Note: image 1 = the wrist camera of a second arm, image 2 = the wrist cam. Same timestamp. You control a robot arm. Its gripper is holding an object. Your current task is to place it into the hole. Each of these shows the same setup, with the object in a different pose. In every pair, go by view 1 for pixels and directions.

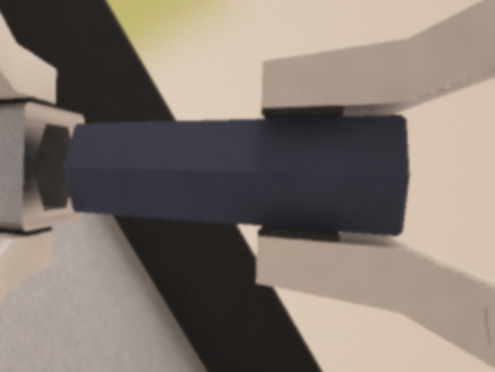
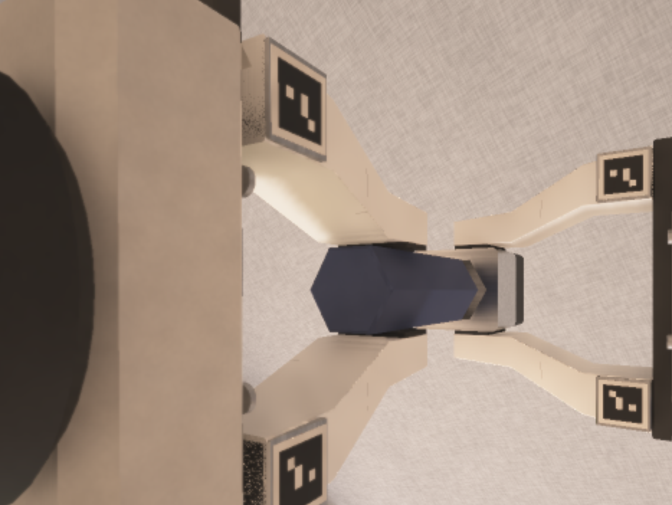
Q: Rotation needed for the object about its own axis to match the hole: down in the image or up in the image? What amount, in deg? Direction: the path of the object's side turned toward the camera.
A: 0 deg

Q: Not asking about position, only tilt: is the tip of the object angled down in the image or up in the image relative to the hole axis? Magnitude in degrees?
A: 0 deg

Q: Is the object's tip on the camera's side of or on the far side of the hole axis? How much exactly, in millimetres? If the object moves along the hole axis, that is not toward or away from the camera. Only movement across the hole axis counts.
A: 0 mm

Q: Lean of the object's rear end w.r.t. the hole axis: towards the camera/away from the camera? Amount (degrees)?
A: 0 deg

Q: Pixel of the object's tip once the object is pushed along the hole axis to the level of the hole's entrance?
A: (56, 167)

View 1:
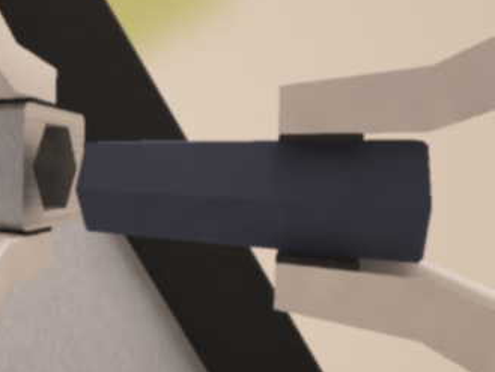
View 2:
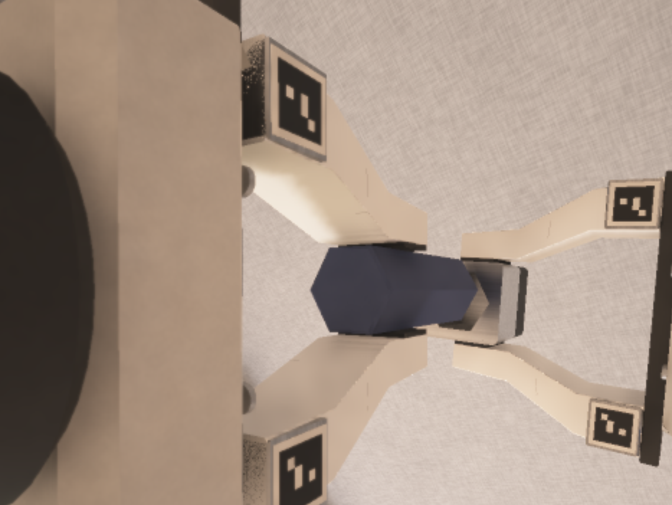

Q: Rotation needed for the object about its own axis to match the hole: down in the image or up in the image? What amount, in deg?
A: up, 4 deg

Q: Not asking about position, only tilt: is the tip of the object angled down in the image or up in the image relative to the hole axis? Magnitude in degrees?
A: 0 deg

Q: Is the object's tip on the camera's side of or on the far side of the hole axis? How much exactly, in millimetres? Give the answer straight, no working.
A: far side, 1 mm

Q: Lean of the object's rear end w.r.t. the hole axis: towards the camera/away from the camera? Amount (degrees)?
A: 0 deg

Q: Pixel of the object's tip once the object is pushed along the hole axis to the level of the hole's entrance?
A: (56, 183)

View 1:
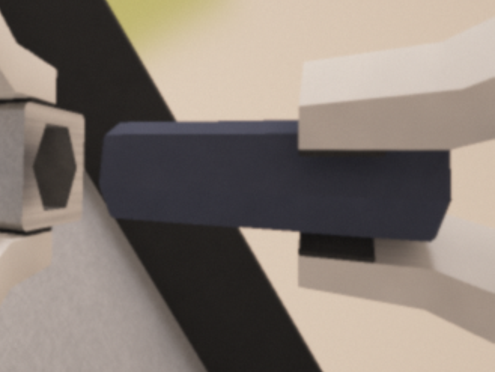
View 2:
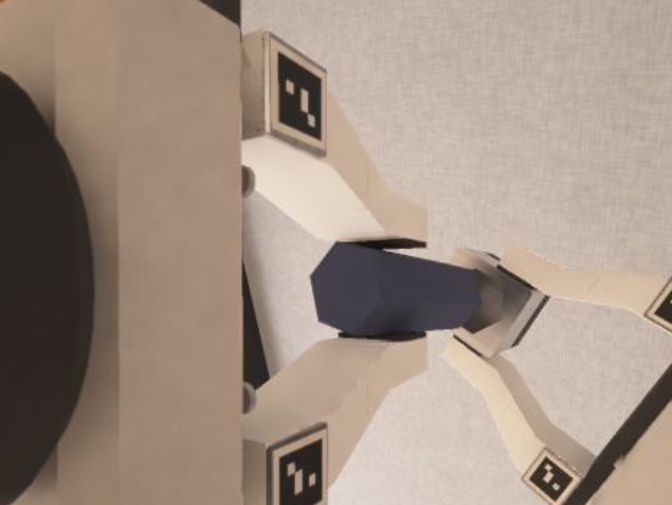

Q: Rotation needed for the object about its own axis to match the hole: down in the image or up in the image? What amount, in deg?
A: up, 18 deg

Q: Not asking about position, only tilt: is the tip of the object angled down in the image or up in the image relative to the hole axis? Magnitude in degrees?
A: 0 deg

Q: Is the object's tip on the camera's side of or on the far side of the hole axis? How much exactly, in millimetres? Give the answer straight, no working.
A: far side, 5 mm

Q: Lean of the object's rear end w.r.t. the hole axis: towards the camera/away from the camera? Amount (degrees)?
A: away, 4 deg

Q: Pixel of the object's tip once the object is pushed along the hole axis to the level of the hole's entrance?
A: (63, 168)

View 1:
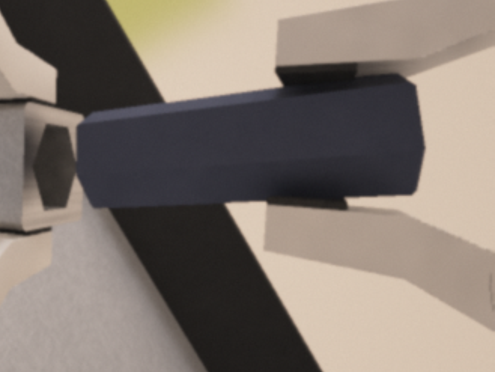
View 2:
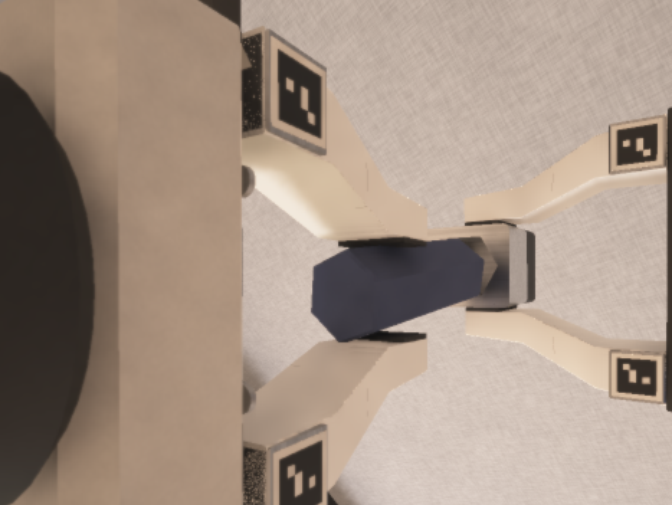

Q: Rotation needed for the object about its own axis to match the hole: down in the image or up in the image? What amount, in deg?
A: up, 19 deg

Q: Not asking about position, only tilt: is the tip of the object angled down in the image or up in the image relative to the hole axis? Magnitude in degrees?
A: down, 6 deg

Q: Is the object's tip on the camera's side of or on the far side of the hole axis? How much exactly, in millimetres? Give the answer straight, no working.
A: 0 mm

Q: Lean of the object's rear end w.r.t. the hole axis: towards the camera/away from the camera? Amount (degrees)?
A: away, 4 deg

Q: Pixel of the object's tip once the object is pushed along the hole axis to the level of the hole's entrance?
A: (56, 159)

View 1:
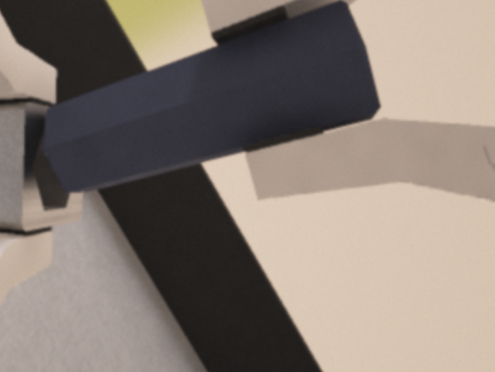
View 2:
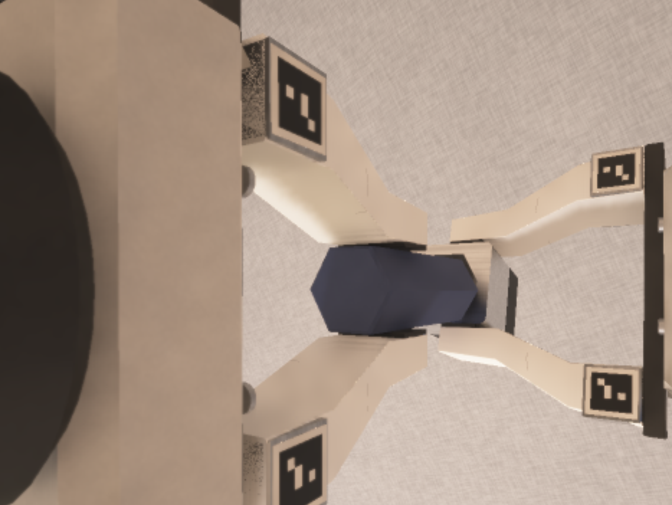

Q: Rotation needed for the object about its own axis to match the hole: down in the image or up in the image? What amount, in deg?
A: down, 1 deg

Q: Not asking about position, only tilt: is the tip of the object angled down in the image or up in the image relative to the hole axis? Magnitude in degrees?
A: down, 16 deg

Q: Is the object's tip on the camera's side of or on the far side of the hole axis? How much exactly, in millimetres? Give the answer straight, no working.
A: camera's side, 3 mm

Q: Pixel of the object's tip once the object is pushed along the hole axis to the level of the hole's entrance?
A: (52, 152)
